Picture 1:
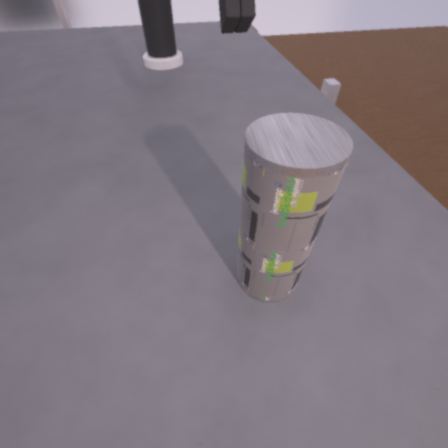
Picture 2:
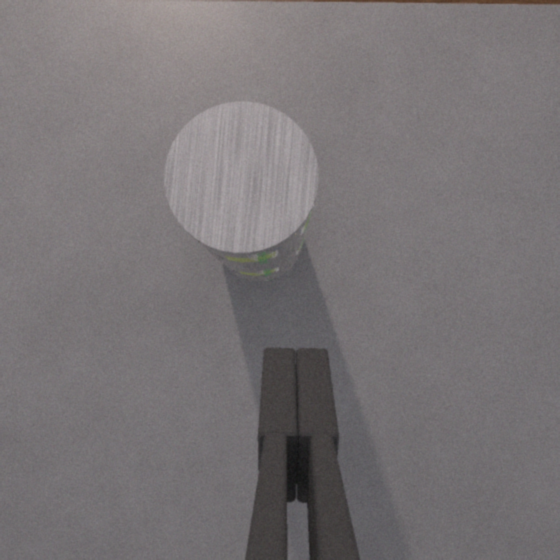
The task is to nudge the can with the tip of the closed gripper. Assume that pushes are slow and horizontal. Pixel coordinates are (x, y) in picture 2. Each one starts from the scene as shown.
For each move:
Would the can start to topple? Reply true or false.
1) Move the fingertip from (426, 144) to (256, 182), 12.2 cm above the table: true
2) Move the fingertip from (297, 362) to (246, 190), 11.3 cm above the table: true
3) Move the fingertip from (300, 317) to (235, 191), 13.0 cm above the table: true
